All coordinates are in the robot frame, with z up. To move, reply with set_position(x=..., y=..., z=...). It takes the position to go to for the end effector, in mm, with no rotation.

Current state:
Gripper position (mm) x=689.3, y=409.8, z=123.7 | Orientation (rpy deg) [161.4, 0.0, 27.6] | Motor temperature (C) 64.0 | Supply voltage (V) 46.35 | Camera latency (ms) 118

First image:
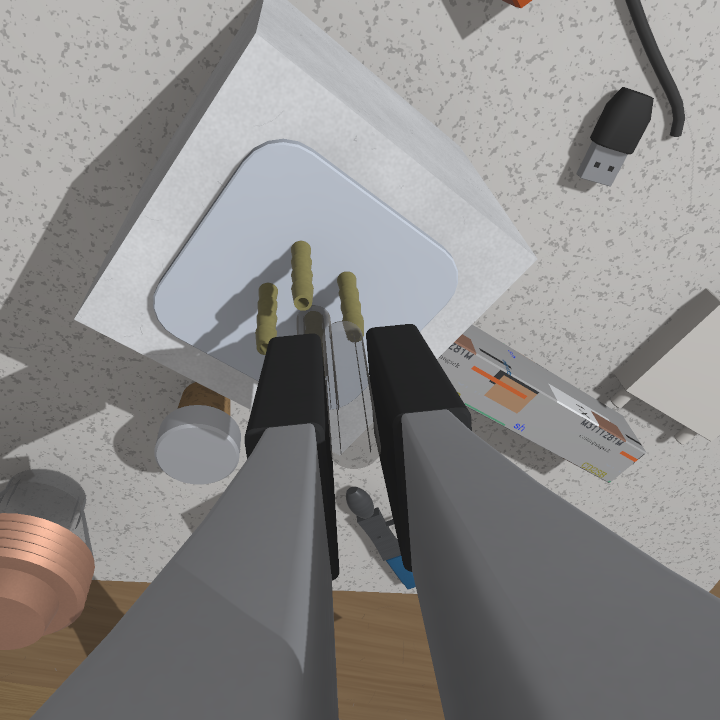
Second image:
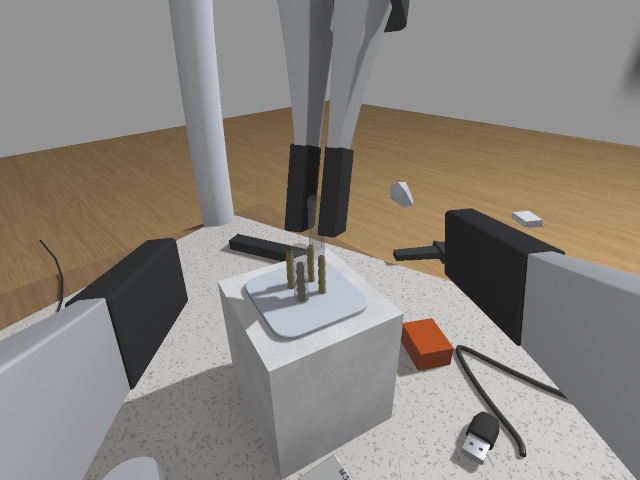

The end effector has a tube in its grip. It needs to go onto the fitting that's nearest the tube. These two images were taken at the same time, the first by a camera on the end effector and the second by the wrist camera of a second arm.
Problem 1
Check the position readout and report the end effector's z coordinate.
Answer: 123.7
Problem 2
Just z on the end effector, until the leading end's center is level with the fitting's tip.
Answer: set_position(x=689.3, y=409.8, z=123.5)
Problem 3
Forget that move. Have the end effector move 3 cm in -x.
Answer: set_position(x=659.3, y=409.8, z=123.7)
